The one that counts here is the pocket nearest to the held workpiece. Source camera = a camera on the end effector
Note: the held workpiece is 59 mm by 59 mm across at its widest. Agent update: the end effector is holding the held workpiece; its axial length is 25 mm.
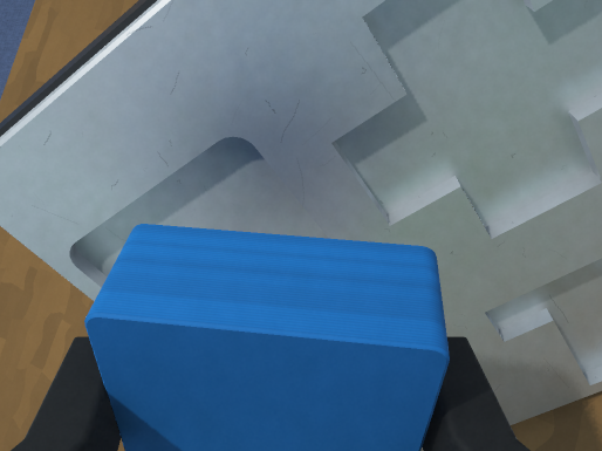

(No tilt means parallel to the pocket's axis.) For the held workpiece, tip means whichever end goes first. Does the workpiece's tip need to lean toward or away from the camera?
It needs to lean away from the camera.

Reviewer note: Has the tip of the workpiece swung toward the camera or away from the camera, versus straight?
The tip has swung 3° toward the camera.

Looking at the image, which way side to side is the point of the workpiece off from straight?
Right

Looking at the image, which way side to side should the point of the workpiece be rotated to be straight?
Left

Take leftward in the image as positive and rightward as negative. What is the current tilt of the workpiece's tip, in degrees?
-8°

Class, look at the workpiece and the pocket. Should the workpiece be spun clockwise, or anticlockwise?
anticlockwise

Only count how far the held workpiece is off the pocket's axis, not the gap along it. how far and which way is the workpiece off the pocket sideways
15.8 mm right

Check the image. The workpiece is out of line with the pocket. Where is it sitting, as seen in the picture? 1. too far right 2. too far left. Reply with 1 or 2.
1

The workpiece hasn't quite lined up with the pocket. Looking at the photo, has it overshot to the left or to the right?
It has overshot to the right.

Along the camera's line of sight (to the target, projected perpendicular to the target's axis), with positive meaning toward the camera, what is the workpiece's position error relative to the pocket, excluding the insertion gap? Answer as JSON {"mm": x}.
{"mm": 15.9}

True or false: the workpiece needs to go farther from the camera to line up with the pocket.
True
